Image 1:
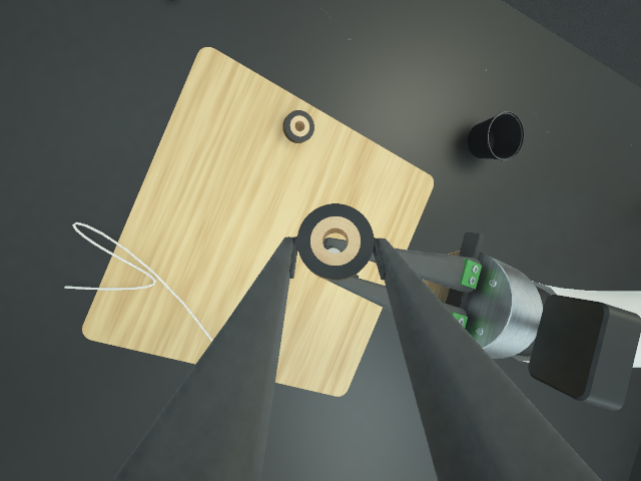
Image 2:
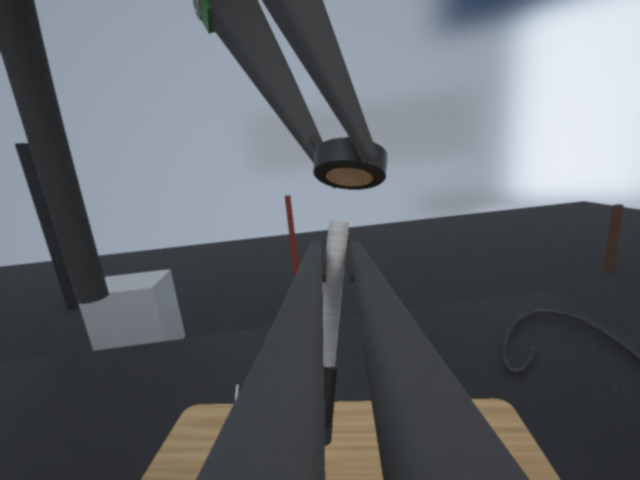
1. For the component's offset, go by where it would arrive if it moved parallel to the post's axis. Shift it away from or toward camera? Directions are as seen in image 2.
Toward

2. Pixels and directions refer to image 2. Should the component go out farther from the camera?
No

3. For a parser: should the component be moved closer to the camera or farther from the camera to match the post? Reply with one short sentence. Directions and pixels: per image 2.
It should be moved closer to the camera.

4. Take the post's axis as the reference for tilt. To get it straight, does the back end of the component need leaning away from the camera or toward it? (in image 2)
Toward the camera

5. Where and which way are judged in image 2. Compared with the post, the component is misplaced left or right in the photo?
Right
